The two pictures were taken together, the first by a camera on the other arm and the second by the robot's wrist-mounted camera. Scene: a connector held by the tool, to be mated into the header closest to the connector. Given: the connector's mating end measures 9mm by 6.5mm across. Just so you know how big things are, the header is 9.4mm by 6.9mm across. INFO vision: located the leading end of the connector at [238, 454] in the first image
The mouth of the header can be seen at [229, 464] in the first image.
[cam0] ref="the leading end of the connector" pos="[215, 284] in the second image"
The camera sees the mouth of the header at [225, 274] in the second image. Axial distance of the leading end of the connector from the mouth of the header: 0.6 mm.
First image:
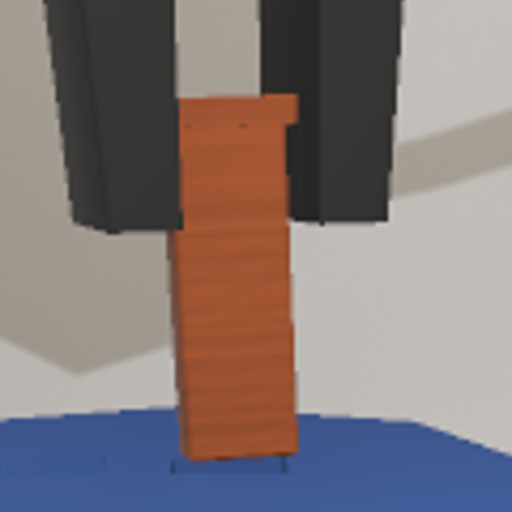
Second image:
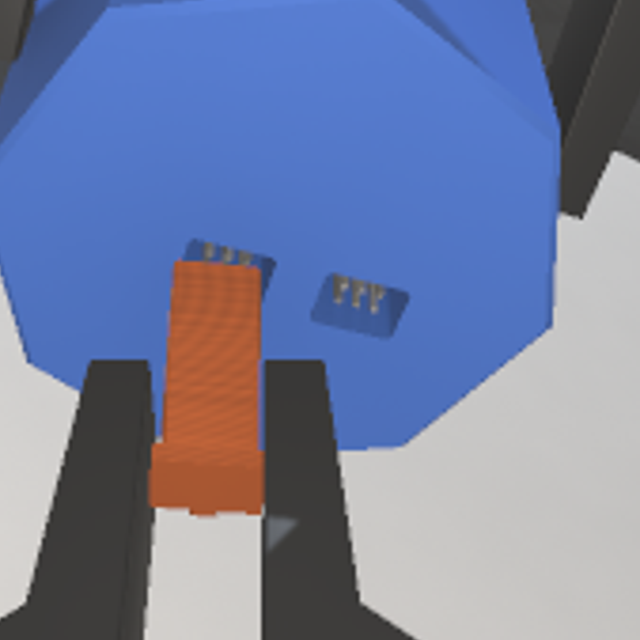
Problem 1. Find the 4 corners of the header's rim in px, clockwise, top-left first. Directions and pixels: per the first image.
[173, 456], [285, 455], [288, 474], [169, 474]

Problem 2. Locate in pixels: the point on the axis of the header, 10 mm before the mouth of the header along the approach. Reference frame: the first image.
[227, 338]

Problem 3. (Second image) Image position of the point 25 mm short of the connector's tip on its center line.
[207, 472]

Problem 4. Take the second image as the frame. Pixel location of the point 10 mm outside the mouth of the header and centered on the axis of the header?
[220, 335]

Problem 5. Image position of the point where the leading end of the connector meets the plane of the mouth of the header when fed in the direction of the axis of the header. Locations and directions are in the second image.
[215, 281]

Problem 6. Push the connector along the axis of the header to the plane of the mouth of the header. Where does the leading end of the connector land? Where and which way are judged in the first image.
[238, 461]

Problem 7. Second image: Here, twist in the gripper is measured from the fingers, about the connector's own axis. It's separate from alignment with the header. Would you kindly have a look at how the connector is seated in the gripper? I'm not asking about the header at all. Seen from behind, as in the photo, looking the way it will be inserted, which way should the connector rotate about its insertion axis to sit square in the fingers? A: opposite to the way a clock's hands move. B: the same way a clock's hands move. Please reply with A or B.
A

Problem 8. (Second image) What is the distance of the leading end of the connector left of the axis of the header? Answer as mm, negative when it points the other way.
1.0

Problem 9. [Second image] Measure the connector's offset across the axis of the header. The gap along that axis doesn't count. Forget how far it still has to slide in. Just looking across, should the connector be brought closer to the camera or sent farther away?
closer

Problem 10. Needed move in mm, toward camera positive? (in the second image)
1.0 mm

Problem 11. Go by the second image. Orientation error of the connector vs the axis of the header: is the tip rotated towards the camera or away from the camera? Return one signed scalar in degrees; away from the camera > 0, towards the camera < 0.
-6

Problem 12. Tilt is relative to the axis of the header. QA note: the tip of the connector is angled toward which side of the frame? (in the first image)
Right
